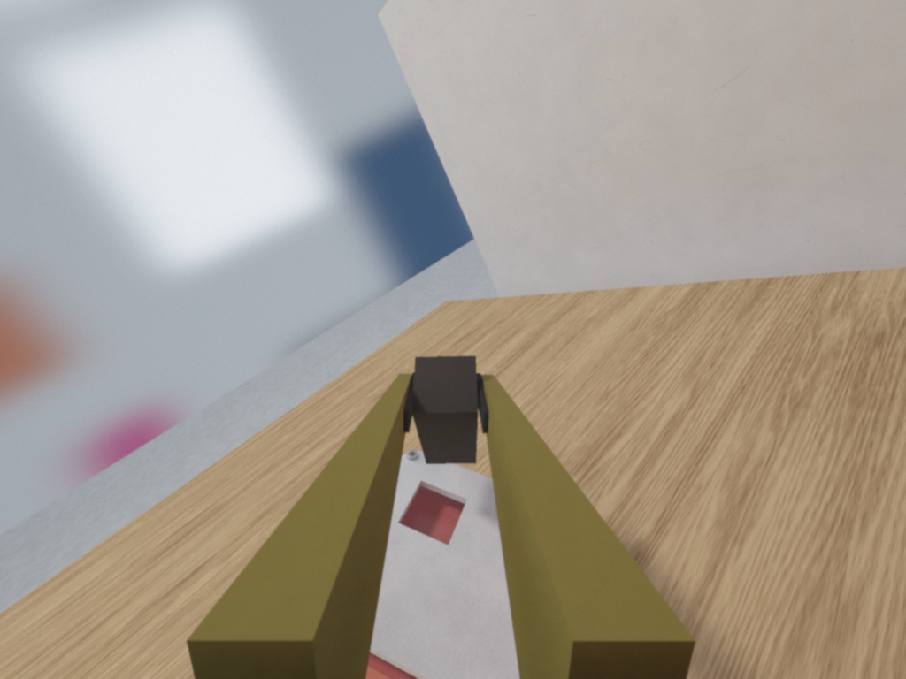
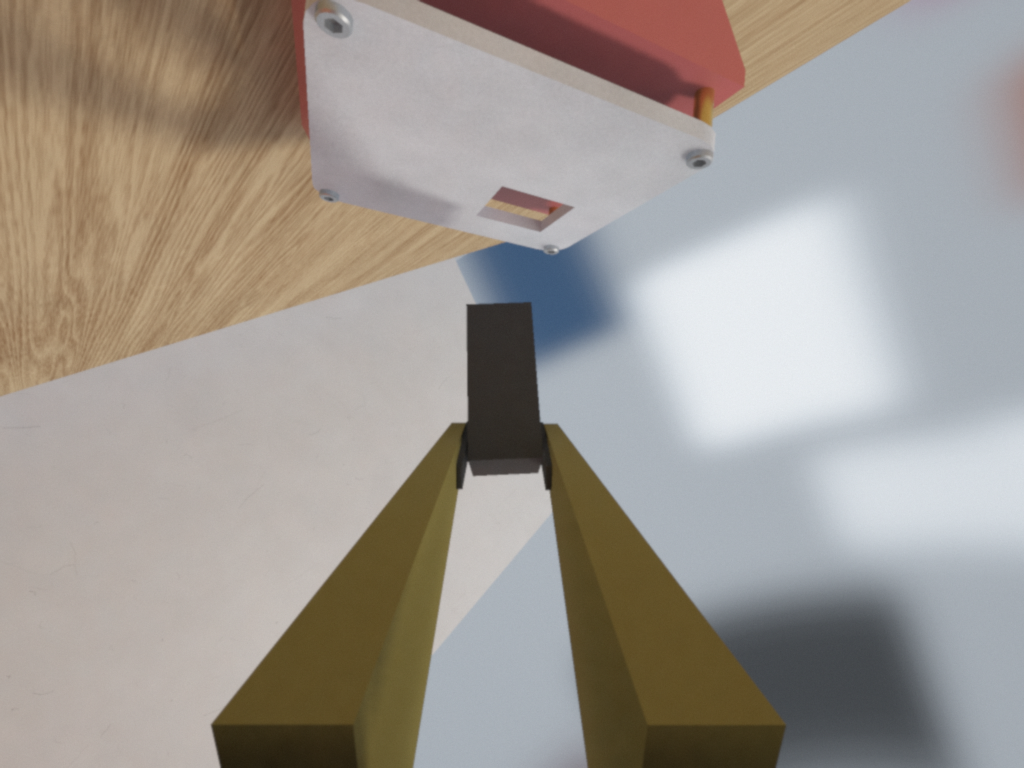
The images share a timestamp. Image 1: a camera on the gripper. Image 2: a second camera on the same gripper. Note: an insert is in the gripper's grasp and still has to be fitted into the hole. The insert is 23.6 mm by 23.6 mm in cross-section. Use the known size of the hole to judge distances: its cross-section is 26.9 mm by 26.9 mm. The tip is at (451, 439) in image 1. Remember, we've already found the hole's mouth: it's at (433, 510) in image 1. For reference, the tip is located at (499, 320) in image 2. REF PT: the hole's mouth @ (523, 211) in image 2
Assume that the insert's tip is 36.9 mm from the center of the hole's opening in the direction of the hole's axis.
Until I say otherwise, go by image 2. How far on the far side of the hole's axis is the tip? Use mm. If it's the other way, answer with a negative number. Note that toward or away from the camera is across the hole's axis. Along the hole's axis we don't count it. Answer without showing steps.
14.8

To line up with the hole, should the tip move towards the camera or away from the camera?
towards

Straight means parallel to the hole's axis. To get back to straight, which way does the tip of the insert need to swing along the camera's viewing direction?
Toward the camera

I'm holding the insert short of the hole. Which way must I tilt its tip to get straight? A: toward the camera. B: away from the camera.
A

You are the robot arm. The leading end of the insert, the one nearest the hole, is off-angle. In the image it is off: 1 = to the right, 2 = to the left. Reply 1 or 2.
2

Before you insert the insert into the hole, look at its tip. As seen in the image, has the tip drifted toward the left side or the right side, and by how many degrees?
The left side, 7 degrees

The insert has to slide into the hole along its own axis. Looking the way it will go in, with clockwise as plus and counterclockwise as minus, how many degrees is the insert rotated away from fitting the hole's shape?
-22°

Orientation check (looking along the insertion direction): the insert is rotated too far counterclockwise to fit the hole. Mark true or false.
True

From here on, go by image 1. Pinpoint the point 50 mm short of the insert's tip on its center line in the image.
(446, 392)

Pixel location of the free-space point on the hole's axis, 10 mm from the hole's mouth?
(435, 498)

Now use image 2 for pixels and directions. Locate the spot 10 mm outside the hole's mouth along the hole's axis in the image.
(520, 239)

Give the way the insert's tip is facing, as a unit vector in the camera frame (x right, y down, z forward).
[-0.05, -0.92, 0.39]

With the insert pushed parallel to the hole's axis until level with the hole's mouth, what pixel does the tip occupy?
(508, 226)

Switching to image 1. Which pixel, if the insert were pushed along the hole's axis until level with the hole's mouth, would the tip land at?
(444, 486)

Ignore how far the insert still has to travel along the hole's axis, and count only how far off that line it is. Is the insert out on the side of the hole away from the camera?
Yes

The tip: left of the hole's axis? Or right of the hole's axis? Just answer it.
right

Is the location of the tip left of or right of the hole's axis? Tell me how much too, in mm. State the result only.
right, 4.0 mm
